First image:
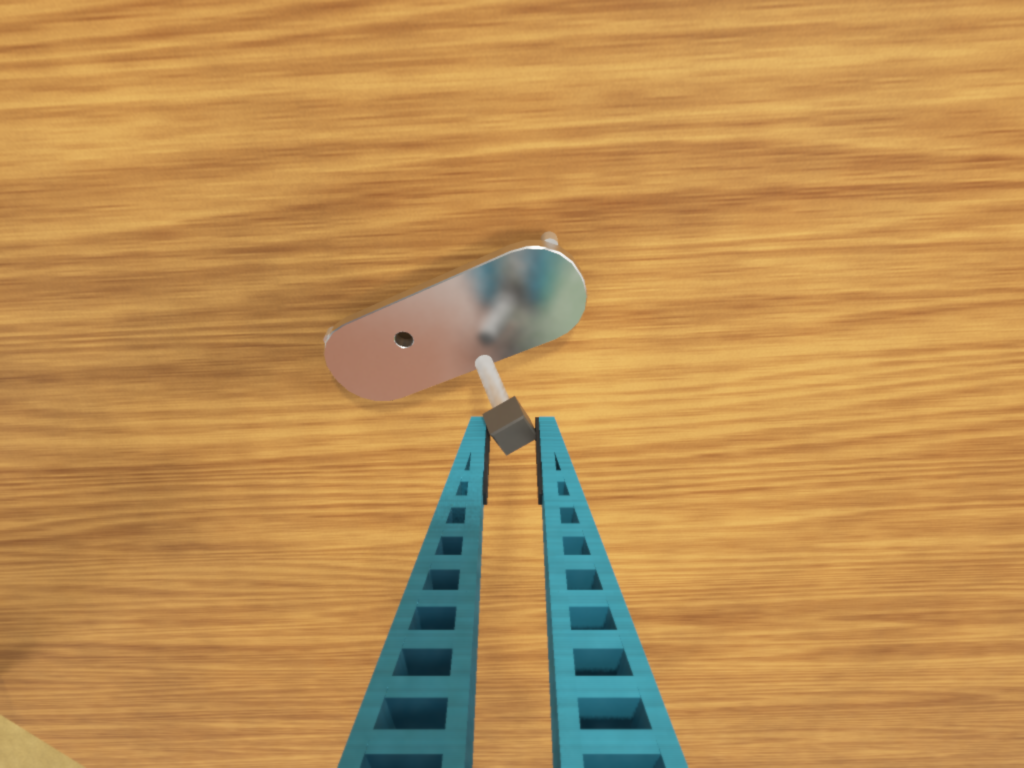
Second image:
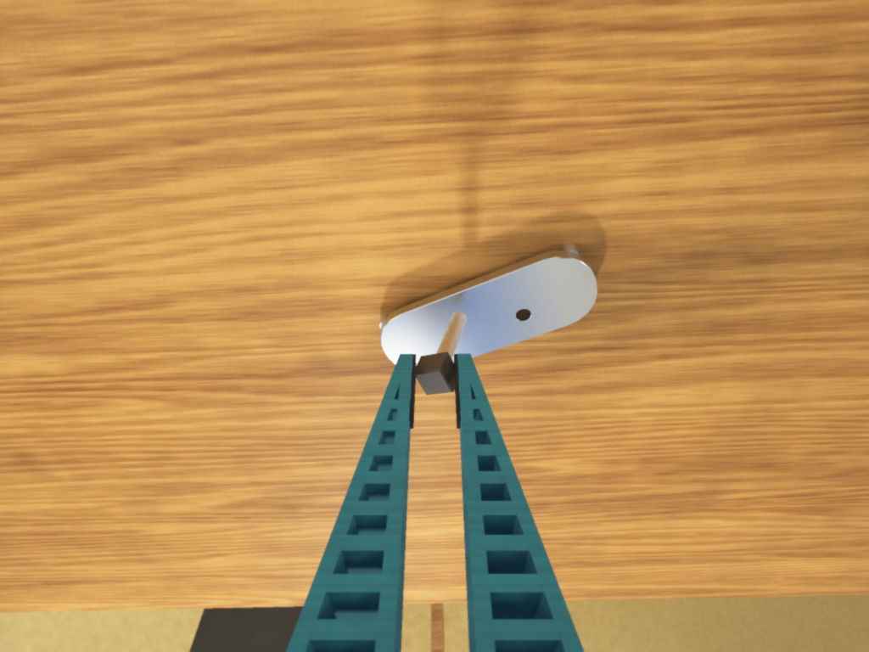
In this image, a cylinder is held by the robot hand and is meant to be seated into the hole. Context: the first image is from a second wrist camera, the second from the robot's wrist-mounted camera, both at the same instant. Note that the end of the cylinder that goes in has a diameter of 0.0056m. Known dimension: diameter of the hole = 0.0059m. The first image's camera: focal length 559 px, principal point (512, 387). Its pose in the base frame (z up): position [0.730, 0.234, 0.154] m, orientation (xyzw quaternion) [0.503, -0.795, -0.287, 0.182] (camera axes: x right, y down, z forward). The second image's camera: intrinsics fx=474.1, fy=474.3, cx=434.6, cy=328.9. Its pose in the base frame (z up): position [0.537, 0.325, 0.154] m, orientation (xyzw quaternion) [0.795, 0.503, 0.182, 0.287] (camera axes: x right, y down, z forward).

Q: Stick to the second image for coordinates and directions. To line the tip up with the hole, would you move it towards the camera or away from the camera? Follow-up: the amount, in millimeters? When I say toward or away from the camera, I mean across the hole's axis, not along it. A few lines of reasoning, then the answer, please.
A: The second image: tip at (459, 317), hole at (523, 315)
The first image: tip at (483, 362), hole at (403, 339)
Let g be the gap along the axis, d the offset away from the second image's camera, and s the offset to the right in the second image
s ≈ -23.9 mm
In the second image it looks -4.5 mm out along the axis: 0.63 g + 0.77 d + 0.08 s = -4.5
In the first image it looks 0.4 mm out along the axis: 0.59 g - 0.7 d + 0.4 s = 0.4
Solving: g = 6.5 mm, d = -8.7 mm
Final answer: 8.7 mm away
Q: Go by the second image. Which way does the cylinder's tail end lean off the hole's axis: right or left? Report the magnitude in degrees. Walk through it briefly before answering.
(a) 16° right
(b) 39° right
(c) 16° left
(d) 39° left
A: Tip at (459, 317)
30 mm back along its center line: (436, 373)
If it were straight, that would be at (463, 375)
The difference has a component of 25.7 px left
At about 3.08 px/mm, that's 25.7 / 3.08 = 8.3 mm
Its tail end leans asin(8.3 / 30) = 16° that way, so its tip points right
Final answer: c
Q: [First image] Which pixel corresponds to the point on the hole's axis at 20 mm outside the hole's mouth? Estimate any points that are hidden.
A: (393, 379)
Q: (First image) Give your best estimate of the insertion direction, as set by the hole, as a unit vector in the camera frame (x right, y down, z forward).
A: [0.00, -0.64, 0.77]
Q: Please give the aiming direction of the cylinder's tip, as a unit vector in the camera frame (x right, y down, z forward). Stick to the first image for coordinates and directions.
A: [-0.28, -0.60, 0.75]
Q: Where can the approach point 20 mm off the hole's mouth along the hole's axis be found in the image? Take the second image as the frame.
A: (531, 350)
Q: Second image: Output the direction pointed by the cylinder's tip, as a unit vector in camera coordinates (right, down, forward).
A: [0.28, -0.62, 0.73]
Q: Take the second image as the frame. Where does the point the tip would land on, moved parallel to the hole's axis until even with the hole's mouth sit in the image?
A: (458, 306)
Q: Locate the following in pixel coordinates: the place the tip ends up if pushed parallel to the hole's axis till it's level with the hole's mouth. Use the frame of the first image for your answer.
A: (484, 350)
